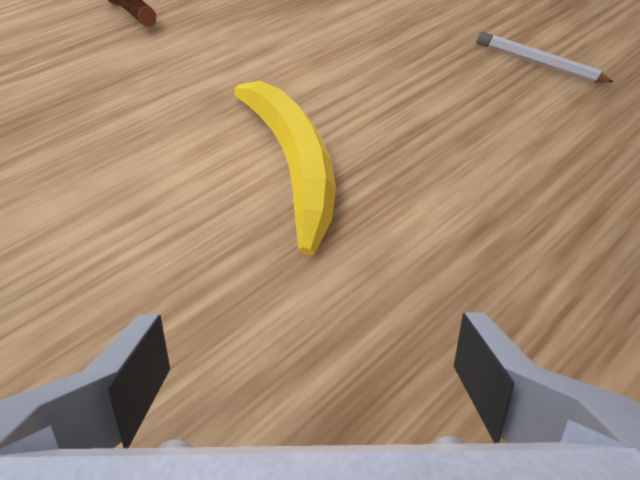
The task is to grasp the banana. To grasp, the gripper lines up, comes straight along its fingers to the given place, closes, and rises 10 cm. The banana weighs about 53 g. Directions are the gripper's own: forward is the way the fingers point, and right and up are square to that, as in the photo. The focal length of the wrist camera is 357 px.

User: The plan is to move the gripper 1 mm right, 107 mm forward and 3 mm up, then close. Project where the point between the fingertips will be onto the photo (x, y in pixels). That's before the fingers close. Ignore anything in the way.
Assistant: (315, 215)

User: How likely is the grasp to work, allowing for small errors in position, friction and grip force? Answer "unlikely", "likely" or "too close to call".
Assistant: unlikely
